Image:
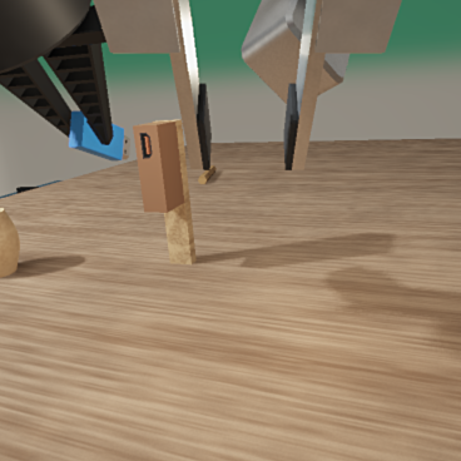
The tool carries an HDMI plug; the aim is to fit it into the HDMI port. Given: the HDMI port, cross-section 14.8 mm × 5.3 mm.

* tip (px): (126, 148)
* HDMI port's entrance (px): (146, 145)
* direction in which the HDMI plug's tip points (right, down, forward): [0.36, 0.07, 0.93]
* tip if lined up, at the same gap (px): (126, 151)
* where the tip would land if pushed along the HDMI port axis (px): (146, 143)
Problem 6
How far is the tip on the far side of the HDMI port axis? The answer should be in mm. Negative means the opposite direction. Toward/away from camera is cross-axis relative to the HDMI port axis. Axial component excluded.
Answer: -0.8
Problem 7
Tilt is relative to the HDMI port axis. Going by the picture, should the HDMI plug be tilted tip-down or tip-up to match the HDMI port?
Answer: tip-up
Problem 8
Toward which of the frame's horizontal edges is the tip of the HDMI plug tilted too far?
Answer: Toward the bottom edge
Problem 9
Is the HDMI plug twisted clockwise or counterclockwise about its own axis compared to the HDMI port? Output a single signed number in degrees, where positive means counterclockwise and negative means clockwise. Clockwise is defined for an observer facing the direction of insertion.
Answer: 0.2
